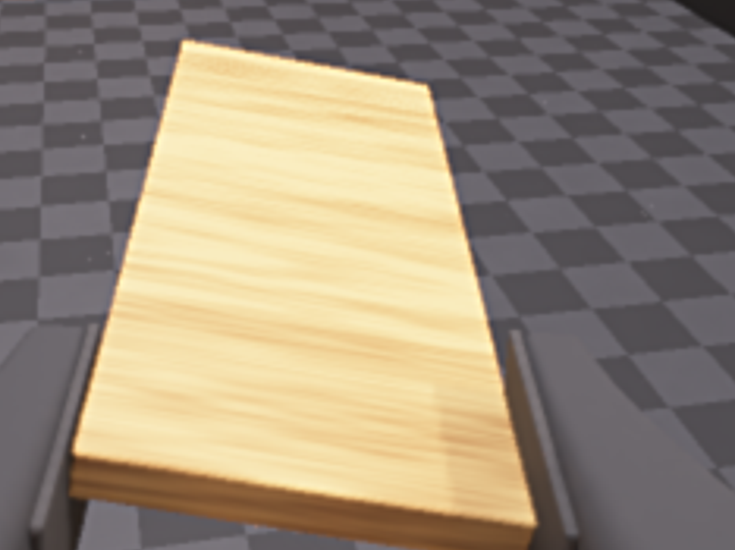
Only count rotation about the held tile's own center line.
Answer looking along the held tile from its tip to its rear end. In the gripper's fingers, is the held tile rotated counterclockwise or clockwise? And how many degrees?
counterclockwise, 10 degrees

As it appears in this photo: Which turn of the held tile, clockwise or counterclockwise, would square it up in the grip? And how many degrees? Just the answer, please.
counterclockwise, 10 degrees

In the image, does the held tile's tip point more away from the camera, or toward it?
away
